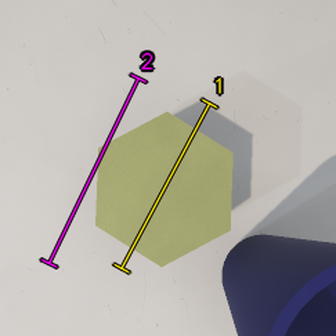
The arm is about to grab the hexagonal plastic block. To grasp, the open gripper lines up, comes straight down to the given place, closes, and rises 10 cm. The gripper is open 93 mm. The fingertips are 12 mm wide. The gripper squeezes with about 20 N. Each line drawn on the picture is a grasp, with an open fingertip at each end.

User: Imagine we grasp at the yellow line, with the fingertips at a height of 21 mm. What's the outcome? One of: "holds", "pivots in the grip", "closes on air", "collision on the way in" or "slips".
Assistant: holds
